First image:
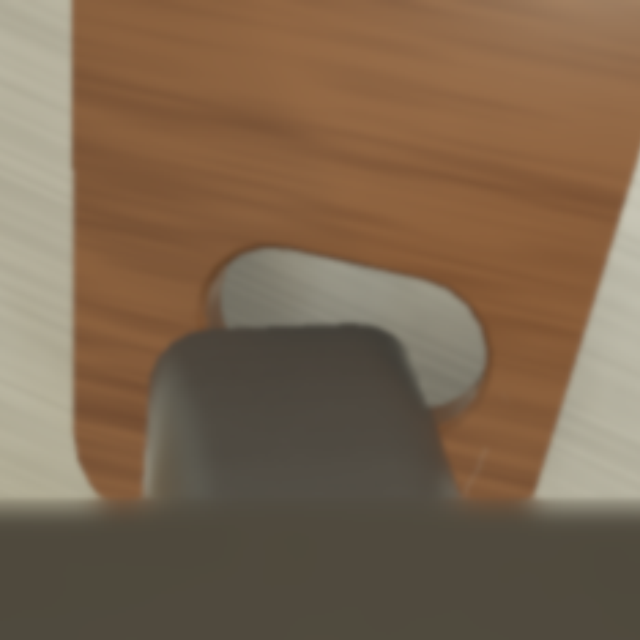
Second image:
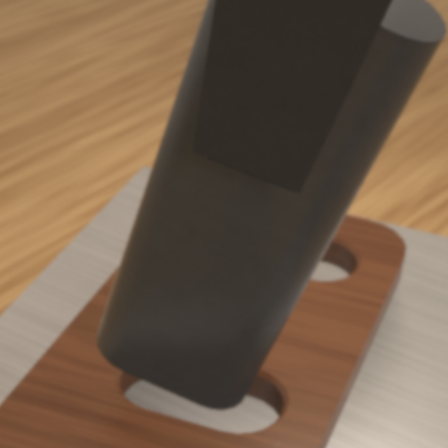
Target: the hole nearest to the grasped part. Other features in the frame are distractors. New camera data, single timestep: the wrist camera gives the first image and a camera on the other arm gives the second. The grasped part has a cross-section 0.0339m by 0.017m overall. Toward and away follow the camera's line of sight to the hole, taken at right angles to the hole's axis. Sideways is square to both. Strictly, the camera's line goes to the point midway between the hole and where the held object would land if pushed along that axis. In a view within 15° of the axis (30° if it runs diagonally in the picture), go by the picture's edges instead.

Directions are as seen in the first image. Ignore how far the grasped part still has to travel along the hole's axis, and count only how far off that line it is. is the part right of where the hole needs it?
no

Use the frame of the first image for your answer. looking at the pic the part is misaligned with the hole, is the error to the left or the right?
to the left

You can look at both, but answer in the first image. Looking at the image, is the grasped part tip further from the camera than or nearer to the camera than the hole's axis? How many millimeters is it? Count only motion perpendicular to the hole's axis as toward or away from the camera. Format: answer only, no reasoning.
further, 5 mm

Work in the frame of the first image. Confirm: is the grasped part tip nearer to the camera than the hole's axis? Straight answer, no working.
no

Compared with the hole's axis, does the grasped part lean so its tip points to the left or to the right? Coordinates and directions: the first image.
left

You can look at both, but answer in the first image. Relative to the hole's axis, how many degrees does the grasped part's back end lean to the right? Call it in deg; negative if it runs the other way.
17

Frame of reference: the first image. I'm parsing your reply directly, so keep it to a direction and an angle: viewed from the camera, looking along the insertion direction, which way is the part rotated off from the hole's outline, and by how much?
counterclockwise 8°

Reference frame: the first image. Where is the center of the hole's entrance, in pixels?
(341, 345)

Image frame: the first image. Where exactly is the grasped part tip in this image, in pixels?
(284, 389)

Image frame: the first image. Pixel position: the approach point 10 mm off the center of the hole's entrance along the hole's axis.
(323, 377)

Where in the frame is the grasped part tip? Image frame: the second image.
(173, 362)

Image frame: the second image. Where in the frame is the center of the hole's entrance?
(201, 387)

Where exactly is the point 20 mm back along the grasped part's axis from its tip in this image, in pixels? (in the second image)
(203, 294)

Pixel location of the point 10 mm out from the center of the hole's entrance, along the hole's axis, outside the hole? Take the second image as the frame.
(202, 351)

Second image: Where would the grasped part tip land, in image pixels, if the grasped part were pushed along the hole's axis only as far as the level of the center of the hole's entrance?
(173, 391)

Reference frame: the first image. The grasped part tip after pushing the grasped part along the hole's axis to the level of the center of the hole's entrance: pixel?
(299, 363)
